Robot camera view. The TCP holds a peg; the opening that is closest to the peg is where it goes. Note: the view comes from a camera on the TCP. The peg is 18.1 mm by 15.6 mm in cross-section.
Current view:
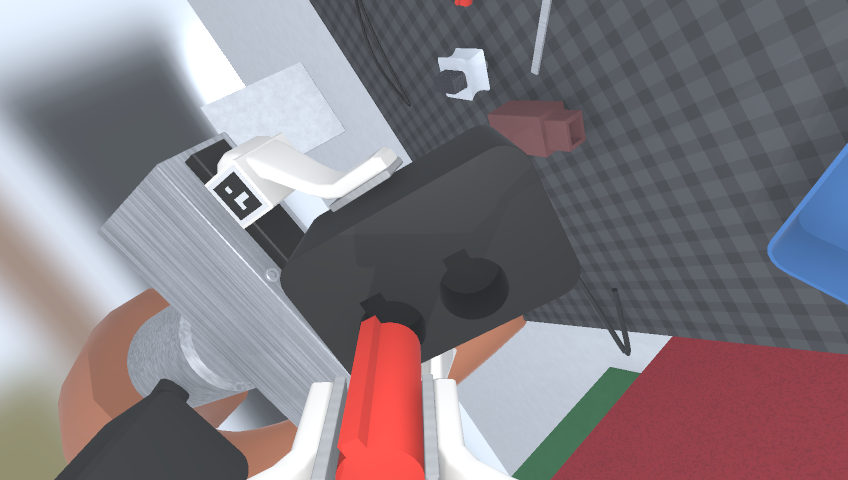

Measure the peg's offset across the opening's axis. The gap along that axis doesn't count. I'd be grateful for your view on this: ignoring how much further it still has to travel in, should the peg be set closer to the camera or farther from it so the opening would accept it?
closer

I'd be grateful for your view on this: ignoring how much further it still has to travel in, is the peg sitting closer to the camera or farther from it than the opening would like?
farther

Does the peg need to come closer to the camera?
Yes.
